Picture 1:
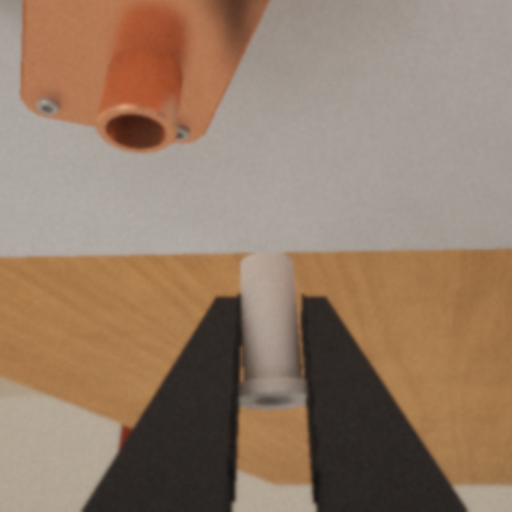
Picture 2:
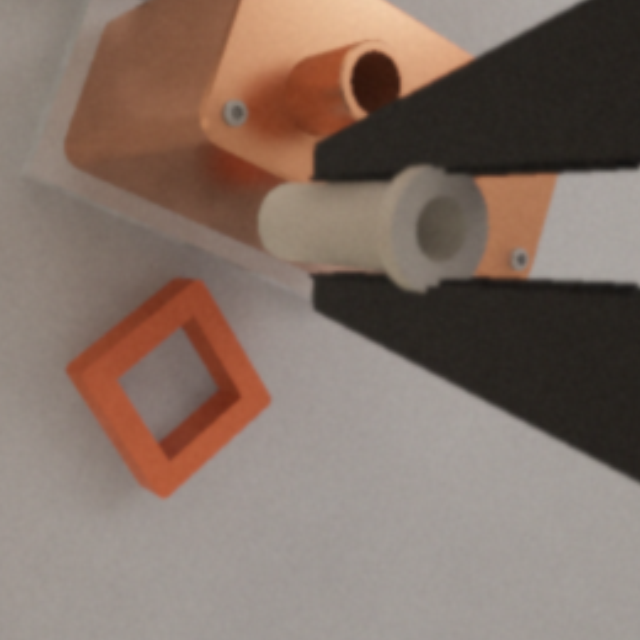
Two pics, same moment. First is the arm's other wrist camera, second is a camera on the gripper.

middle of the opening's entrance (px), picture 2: (376, 83)
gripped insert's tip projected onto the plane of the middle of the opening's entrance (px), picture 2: (234, 222)

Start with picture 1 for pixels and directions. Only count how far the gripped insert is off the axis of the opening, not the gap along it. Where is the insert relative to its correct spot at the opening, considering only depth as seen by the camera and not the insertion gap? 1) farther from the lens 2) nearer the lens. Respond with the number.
1
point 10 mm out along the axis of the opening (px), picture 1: (126, 185)
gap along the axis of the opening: 11.7 mm
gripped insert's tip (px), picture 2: (289, 221)
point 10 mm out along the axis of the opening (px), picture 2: (431, 70)
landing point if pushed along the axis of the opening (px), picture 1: (266, 205)

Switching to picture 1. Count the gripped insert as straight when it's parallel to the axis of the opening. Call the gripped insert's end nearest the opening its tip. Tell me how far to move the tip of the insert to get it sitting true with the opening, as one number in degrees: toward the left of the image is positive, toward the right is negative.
-2°

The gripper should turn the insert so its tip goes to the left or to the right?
So the tip goes to the right.
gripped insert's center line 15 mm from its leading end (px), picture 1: (271, 349)
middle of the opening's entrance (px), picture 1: (136, 132)
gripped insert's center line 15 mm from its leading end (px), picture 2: (381, 226)
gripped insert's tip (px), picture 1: (266, 262)

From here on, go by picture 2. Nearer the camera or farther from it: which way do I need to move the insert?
Farther from it.

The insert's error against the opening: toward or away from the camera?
Toward
